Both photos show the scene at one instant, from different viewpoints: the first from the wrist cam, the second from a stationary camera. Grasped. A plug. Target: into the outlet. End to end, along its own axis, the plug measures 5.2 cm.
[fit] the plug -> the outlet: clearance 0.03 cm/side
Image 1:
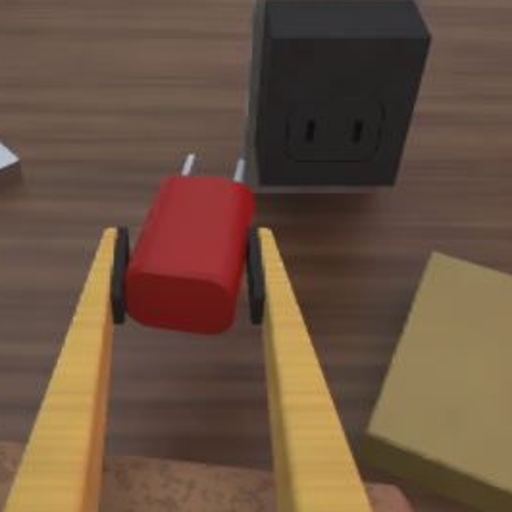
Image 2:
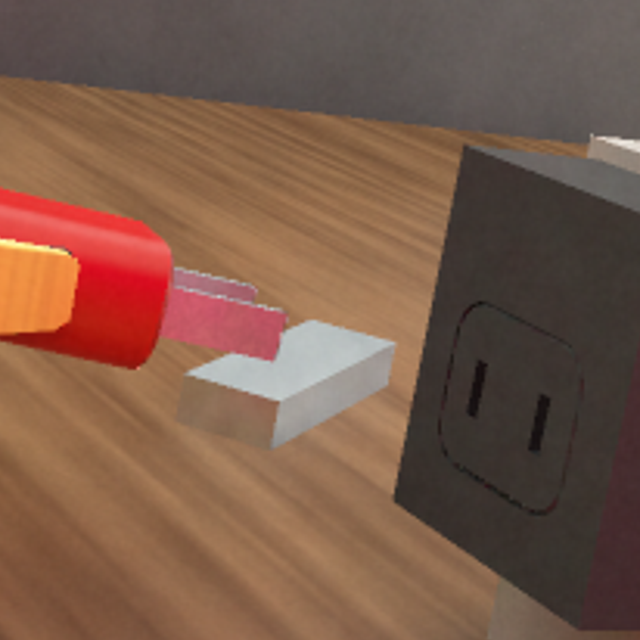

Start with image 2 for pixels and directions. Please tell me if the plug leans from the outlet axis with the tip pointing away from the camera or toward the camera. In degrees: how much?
toward, 8 deg
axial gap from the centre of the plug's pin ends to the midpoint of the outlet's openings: 15.0 mm

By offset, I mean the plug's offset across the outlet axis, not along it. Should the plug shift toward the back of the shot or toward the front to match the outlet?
Toward the front
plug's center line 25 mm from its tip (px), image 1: [200, 224]
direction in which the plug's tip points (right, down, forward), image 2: [0.94, 0.24, 0.25]
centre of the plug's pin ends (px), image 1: [216, 167]
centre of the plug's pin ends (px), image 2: [265, 323]
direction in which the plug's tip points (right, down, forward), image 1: [0.18, -0.60, 0.78]
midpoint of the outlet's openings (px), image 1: [334, 131]

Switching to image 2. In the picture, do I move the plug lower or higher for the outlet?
Move it lower in the picture.

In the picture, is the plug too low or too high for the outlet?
It's too high in the picture.
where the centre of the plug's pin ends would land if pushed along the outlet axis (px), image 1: [214, 133]
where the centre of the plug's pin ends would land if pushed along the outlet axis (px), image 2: [366, 330]
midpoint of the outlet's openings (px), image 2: [507, 406]
